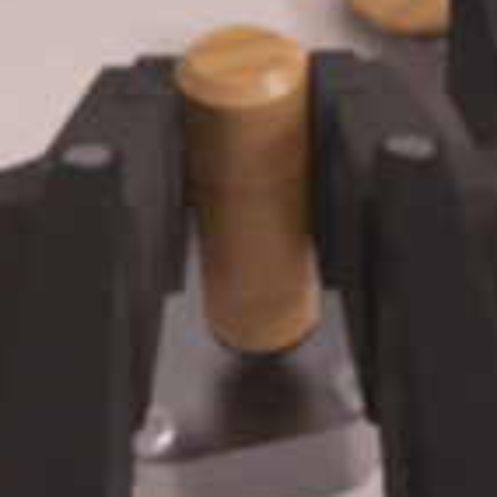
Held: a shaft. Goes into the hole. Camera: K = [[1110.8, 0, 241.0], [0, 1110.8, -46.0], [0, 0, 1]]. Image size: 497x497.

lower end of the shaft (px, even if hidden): [261, 314]
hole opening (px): [260, 314]
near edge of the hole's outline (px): [261, 358]
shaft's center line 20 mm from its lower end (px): [252, 211]
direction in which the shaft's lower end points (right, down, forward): [0.07, 0.86, 0.51]
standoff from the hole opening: 7.5 mm
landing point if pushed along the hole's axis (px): [262, 350]
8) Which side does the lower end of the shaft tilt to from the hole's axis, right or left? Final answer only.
right
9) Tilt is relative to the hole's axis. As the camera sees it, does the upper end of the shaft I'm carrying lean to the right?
No
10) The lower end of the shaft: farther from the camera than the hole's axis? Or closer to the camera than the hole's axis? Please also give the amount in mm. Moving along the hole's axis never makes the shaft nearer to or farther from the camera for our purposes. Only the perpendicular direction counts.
7.0 mm closer
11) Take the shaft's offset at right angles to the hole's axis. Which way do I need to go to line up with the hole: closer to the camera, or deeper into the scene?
Deeper into the scene.
